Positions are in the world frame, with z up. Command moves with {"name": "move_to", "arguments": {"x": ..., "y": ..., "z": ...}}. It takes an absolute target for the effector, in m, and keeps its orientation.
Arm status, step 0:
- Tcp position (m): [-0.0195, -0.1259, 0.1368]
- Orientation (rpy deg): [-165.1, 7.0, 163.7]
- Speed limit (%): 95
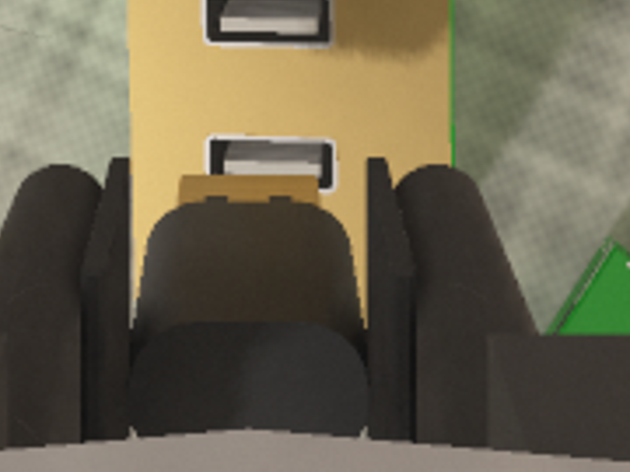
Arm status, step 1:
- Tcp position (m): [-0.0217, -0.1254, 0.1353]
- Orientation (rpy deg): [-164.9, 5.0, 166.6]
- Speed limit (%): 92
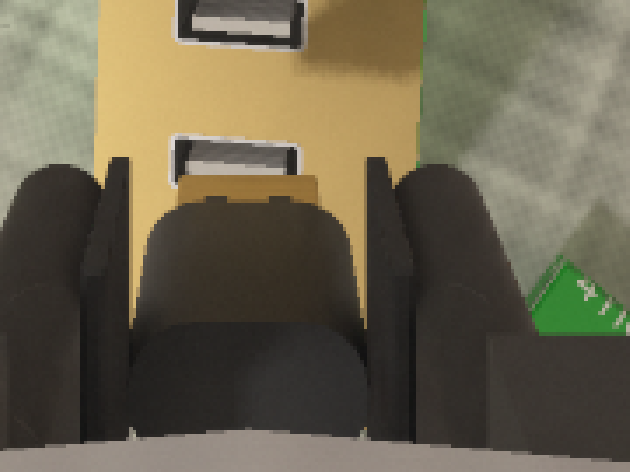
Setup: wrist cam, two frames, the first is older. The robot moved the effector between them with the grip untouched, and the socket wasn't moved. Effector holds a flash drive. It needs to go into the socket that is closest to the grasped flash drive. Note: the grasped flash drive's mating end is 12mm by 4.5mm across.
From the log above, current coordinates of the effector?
[-0.0217, -0.1254, 0.1353]
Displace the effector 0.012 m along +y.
{"name": "move_to", "arguments": {"x": -0.0217, "y": -0.1134, "z": 0.1353}}
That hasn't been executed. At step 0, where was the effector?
[-0.0195, -0.1259, 0.1368]
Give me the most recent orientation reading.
[-164.9, 5.0, 166.6]
